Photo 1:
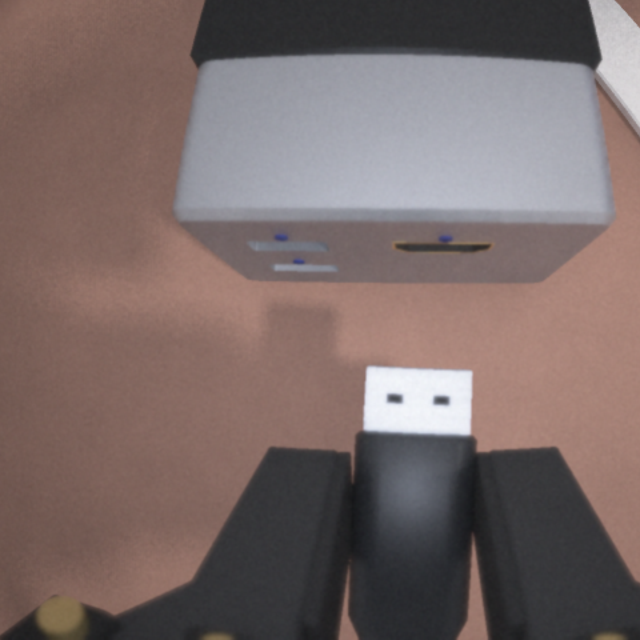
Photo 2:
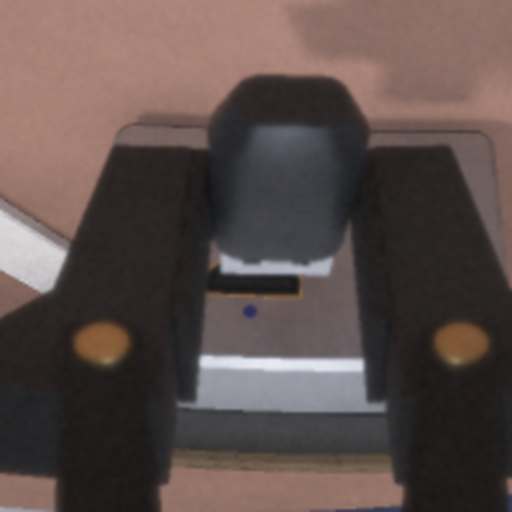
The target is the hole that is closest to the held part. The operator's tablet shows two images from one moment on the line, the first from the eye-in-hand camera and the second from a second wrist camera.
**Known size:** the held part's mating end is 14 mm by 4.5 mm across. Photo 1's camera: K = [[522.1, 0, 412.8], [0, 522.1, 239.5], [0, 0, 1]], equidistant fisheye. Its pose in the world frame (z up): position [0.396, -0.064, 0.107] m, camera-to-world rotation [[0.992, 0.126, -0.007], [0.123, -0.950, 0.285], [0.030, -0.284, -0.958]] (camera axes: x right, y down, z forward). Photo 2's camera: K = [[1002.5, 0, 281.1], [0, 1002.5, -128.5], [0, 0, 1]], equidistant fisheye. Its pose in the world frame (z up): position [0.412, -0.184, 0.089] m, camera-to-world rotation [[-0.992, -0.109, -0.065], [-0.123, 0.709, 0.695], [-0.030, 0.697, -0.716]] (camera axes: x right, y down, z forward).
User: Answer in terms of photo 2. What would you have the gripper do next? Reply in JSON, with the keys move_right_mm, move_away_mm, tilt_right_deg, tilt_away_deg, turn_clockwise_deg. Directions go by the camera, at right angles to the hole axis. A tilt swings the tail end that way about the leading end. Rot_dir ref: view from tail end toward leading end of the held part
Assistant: {"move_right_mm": -3.4, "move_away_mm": 4.9, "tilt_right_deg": -2, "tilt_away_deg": 2, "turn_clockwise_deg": 2}
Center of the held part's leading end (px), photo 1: (419,369)
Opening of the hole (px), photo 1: (442,247)
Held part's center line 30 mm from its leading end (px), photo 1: (409,579)
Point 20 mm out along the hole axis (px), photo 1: (443,379)
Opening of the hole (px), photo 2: (251,279)
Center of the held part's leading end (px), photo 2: (275,259)
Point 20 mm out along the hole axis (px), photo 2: (247,223)
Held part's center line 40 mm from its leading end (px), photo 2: (291,110)
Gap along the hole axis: 18.7 mm
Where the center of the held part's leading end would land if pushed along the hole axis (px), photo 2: (275,308)
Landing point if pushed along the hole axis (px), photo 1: (419,239)
